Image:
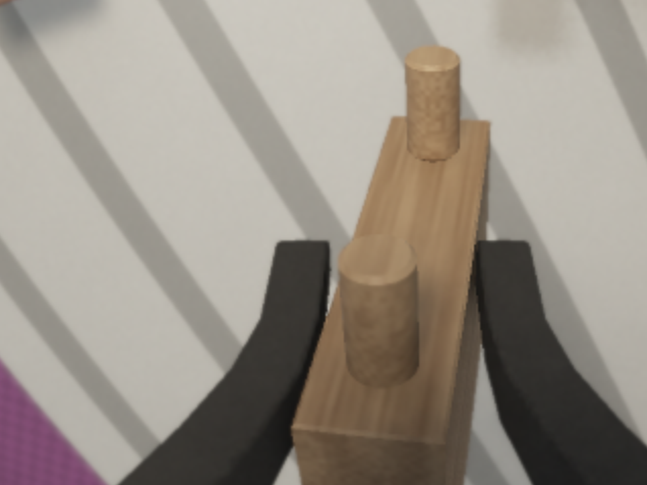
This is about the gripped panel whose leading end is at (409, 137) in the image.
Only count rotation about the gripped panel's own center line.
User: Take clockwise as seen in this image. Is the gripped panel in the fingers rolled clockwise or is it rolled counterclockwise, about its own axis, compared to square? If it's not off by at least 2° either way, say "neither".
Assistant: Clockwise

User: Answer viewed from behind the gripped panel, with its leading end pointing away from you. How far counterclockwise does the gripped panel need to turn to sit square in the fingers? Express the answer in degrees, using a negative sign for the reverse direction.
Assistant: -9

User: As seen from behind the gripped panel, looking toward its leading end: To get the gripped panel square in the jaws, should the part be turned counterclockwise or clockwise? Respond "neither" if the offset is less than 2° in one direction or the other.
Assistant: Clockwise

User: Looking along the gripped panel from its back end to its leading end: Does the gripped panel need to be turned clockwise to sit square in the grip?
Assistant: Yes
